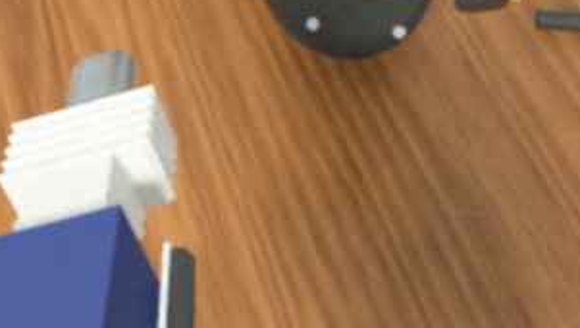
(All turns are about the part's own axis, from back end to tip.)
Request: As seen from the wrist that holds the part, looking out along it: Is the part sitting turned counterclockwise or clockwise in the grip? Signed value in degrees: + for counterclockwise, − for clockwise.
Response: 19
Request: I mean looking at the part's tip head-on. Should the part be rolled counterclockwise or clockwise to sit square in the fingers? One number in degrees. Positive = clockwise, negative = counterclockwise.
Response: -19
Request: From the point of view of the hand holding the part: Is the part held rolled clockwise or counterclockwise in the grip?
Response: counterclockwise
